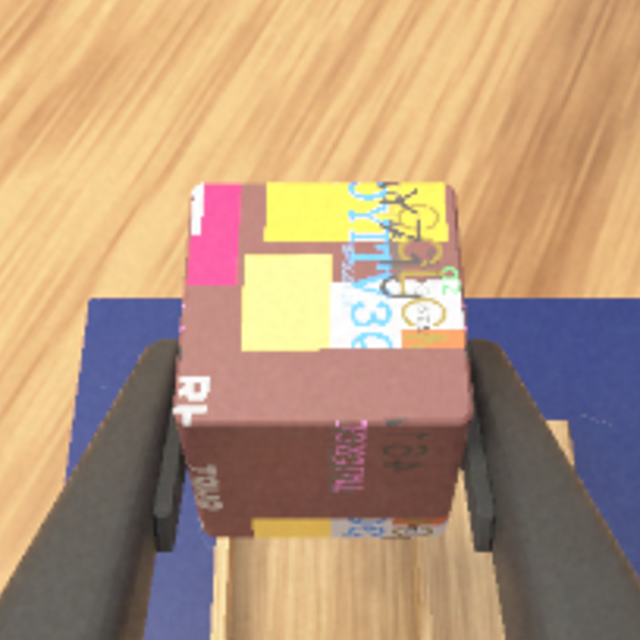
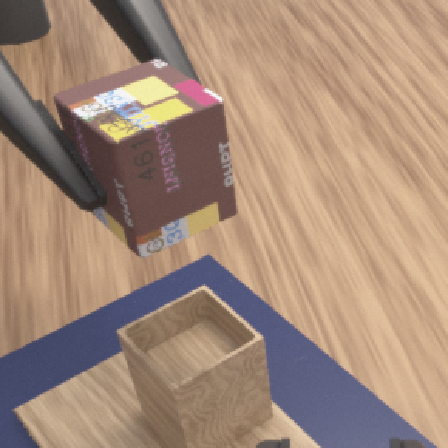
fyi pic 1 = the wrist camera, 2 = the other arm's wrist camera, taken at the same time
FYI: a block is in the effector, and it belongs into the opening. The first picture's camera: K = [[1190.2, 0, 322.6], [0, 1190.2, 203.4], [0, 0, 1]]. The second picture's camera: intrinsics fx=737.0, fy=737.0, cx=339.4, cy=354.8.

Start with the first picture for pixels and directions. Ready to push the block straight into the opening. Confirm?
Yes. It's lined up and straight, so guide it straight in.
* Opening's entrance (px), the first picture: [323, 550]
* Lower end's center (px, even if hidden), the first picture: [324, 424]
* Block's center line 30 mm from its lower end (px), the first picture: [323, 329]
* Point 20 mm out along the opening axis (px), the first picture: [323, 511]
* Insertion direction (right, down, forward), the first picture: [0.00, 0.58, 0.81]
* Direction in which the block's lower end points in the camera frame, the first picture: [0.00, 0.58, 0.81]
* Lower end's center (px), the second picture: [162, 211]
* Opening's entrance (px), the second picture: [189, 334]
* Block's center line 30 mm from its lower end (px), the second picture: [143, 126]
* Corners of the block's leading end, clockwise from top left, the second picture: [87, 208], [179, 169], [238, 213], [142, 259]
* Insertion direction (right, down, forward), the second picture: [0.01, 0.69, 0.72]
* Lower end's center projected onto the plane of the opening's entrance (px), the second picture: [189, 334]
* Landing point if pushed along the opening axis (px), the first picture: [324, 550]
